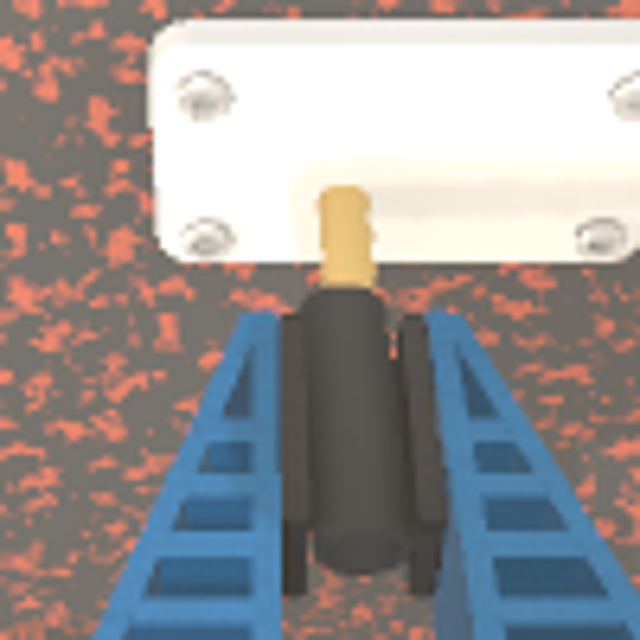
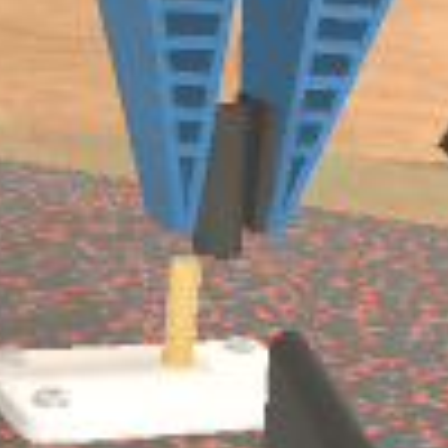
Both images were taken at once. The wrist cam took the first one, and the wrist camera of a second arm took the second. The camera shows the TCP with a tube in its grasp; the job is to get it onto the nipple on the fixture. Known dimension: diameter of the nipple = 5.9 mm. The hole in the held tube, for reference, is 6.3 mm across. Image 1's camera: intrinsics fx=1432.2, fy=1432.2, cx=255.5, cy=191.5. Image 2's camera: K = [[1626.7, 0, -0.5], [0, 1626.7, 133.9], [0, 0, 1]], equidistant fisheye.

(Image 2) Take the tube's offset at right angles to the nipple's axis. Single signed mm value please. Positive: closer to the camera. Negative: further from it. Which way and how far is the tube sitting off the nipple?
6.3
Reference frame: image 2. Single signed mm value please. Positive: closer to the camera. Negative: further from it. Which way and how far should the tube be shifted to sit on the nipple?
-6.3
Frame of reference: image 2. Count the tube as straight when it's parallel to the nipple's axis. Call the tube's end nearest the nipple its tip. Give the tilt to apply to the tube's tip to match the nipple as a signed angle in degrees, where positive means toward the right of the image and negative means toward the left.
-3°
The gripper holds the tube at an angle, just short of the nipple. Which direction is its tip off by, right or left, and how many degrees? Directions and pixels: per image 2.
Right, 3 degrees
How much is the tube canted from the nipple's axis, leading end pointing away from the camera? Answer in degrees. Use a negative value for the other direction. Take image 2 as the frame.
-2
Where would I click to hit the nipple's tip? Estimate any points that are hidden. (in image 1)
(353, 337)
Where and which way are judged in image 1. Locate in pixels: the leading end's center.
(341, 309)
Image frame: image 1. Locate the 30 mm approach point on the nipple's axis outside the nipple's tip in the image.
(374, 611)
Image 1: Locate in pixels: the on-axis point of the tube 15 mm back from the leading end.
(354, 446)
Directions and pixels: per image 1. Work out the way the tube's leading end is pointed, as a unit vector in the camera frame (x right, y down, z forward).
[-0.04, -0.75, 0.67]
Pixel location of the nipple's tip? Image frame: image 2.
(186, 258)
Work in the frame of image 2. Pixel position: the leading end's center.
(216, 253)
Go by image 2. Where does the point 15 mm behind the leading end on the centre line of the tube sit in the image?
(220, 166)
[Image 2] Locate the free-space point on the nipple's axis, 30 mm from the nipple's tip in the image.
(201, 87)
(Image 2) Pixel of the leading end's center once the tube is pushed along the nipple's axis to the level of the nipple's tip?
(215, 270)
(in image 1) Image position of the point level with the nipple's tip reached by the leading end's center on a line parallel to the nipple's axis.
(339, 285)
